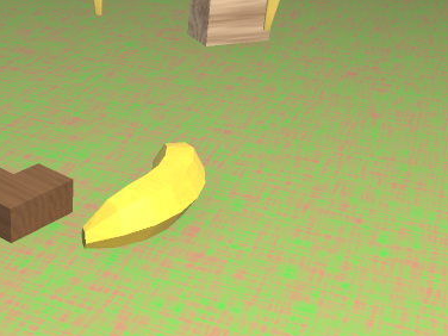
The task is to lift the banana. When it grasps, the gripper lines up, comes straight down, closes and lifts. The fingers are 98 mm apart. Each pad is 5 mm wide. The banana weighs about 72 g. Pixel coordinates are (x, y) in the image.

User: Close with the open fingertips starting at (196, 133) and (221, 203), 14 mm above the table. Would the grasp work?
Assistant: No
